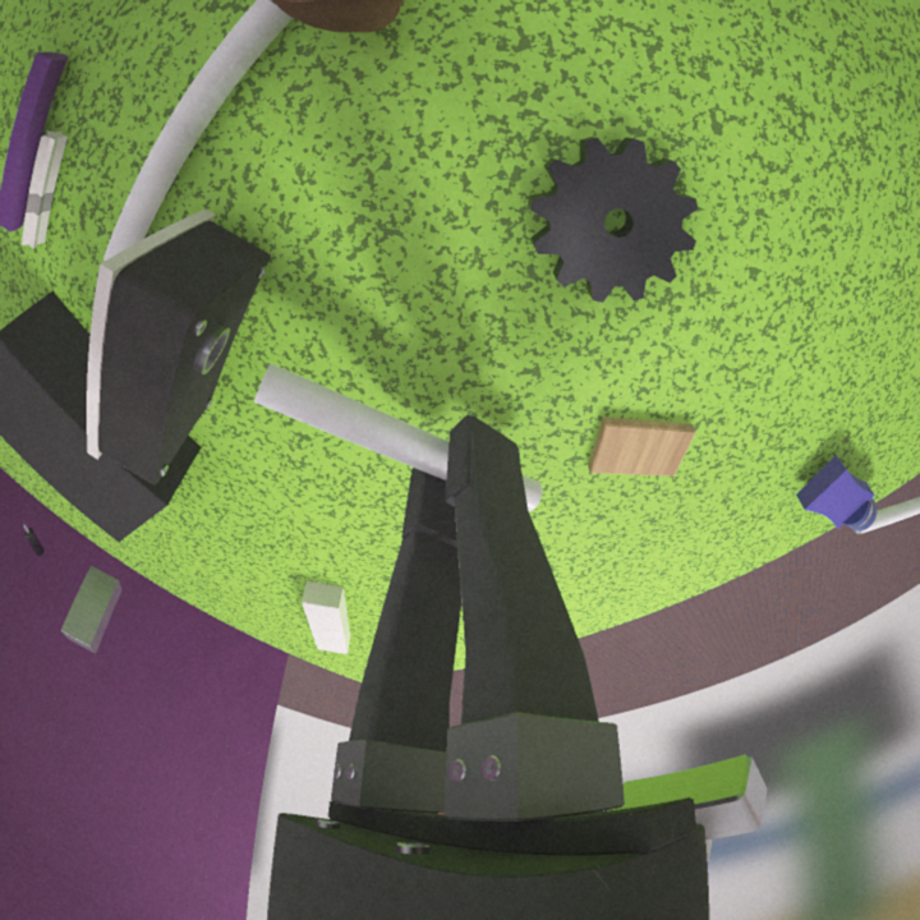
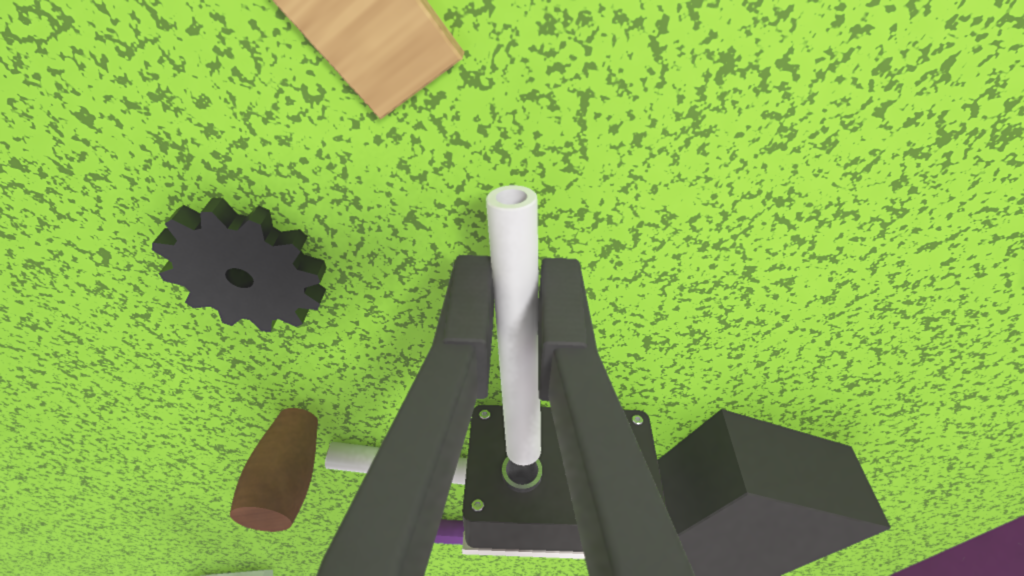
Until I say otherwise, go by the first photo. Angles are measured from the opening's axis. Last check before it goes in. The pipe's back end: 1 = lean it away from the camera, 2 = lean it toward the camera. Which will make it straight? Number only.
2
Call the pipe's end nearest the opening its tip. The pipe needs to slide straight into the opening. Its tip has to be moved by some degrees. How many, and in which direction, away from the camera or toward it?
2 degrees, away from the camera.
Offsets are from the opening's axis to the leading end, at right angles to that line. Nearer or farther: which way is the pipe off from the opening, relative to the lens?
Nearer
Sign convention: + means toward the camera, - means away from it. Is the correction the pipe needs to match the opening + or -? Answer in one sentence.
The correction is -.
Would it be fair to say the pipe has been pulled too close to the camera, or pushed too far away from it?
pulled
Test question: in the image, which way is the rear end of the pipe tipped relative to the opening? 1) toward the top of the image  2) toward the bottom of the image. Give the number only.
1
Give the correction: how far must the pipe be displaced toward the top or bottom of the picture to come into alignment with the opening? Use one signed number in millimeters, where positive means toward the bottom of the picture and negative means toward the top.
-1.1 mm
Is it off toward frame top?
No
